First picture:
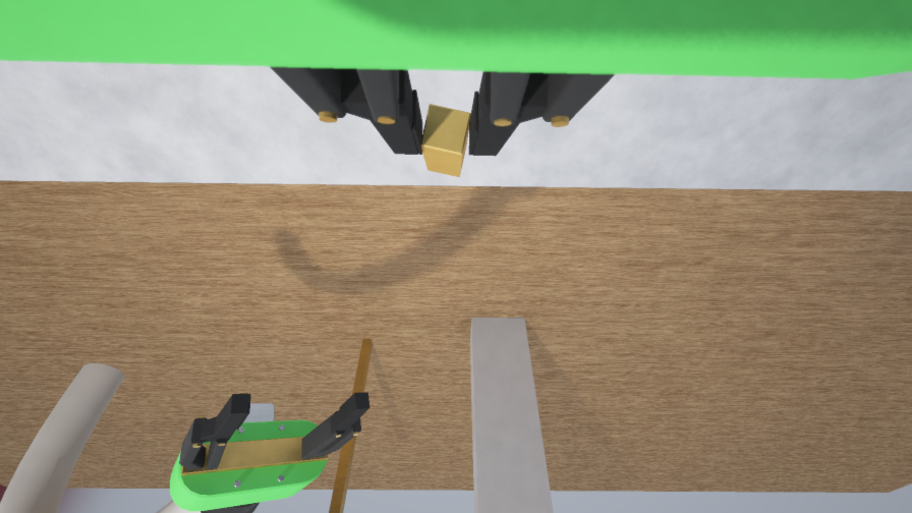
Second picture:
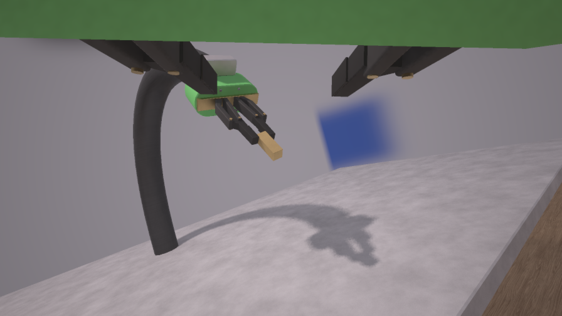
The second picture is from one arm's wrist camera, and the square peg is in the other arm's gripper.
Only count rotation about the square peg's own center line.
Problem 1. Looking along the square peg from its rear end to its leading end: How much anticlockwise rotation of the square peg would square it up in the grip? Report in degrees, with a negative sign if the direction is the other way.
12
